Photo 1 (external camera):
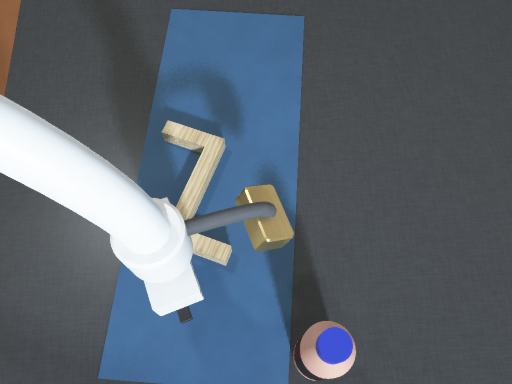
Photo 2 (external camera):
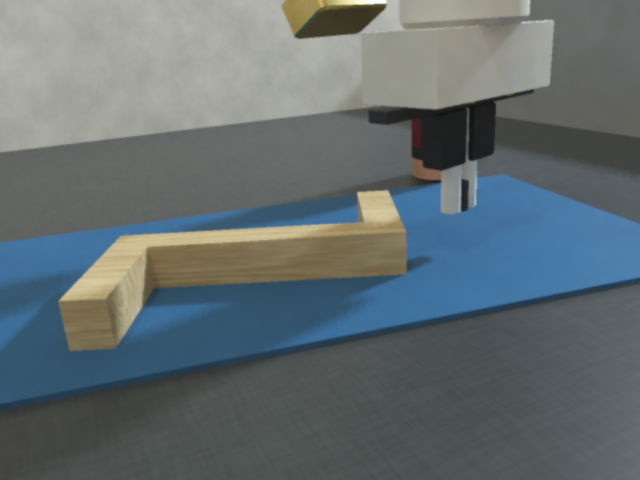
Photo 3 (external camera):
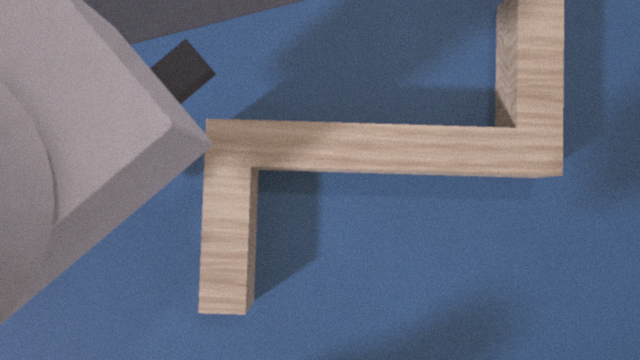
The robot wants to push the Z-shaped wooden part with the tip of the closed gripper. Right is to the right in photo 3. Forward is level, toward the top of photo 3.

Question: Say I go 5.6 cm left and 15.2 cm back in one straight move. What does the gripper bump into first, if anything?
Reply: The bottle
